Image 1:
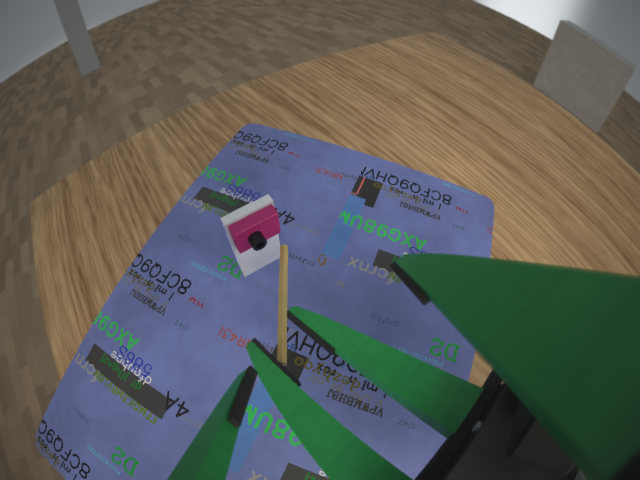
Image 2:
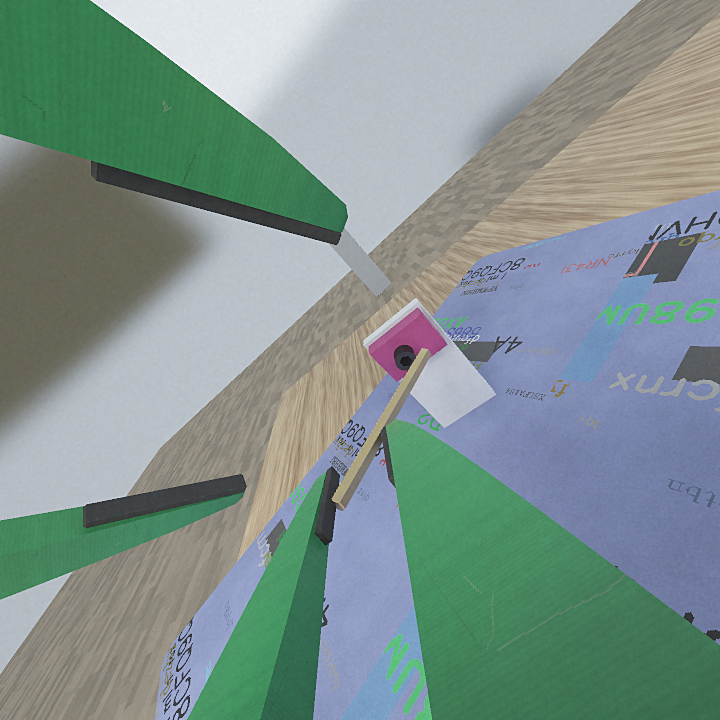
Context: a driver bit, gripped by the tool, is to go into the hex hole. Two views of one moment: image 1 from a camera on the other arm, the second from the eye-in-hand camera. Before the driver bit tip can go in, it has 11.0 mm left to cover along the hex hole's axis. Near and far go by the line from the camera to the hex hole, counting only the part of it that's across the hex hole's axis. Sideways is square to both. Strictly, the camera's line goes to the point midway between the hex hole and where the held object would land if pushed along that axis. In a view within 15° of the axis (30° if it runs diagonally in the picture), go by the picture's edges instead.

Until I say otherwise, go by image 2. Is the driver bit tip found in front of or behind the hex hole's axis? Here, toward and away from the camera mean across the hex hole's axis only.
in front
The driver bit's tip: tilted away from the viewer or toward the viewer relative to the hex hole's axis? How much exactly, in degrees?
toward, 4 degrees
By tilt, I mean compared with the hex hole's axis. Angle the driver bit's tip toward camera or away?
away
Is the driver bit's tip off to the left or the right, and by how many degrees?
The right, 32°
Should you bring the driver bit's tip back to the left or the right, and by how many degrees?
The left, 32°
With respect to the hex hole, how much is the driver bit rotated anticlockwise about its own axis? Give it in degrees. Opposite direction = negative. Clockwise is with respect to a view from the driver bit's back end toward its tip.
-5
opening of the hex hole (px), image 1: (260, 245)
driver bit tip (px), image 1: (284, 246)
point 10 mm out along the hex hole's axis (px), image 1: (267, 256)
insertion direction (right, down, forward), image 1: [-0.56, -0.70, 0.44]
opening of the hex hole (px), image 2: (405, 361)
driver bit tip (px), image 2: (425, 352)
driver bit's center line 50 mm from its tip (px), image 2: (373, 442)
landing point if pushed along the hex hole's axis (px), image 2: (421, 341)
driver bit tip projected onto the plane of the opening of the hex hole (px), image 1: (275, 234)
